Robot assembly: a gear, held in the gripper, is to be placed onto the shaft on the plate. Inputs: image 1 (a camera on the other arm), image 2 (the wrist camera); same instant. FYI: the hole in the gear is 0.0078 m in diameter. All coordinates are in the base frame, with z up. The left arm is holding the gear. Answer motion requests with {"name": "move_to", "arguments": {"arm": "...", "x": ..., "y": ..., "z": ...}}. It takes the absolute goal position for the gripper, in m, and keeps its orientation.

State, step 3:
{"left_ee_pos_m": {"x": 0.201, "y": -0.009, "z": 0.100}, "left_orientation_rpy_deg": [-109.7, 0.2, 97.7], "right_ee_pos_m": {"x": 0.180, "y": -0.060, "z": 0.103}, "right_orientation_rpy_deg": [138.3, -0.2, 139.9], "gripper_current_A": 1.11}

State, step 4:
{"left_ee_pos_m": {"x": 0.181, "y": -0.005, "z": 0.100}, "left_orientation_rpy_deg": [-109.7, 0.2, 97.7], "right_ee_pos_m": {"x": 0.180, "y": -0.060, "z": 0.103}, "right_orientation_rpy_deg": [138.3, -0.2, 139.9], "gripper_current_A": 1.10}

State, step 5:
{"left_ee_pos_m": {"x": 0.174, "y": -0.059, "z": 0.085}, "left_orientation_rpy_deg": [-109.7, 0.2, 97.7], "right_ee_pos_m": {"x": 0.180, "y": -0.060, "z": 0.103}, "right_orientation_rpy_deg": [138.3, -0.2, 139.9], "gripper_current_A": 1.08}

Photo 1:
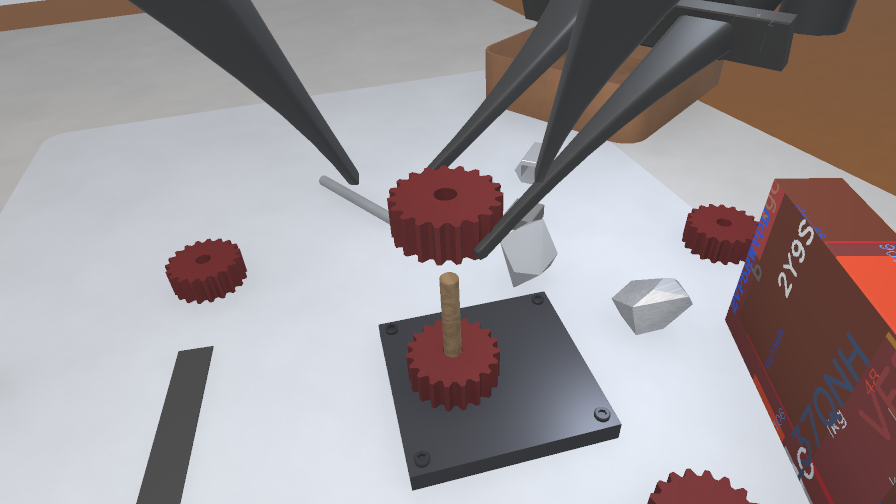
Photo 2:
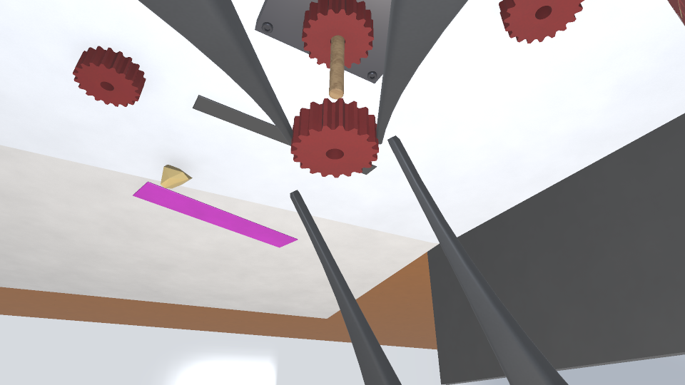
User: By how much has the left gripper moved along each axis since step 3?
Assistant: {"x": -0.027, "y": -0.050, "z": -0.015}

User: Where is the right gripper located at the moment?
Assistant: {"x": 0.180, "y": -0.060, "z": 0.103}

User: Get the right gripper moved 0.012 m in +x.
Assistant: {"name": "move_to", "arguments": {"arm": "right", "x": 0.192, "y": -0.060, "z": 0.103}}
